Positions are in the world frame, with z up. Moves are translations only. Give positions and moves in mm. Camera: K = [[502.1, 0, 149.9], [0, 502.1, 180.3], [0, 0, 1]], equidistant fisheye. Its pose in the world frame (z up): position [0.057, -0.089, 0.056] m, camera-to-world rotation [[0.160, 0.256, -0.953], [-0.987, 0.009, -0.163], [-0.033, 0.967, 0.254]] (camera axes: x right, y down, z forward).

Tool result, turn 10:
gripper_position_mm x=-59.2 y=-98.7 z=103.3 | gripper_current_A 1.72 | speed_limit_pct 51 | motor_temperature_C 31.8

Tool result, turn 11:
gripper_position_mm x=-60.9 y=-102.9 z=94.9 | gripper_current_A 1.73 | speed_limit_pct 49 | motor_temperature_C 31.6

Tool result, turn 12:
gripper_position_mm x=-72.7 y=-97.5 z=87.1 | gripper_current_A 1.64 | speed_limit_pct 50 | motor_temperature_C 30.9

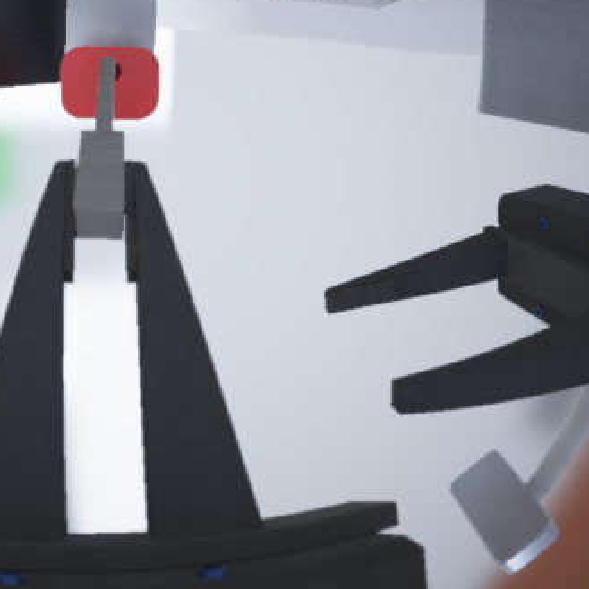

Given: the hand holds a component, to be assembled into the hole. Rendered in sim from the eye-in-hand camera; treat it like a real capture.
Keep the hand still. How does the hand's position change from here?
x=0.0 y=0.0 z=0.0
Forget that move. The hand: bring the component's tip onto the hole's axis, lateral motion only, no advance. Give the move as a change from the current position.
x=0.1 y=-1.7 z=3.2
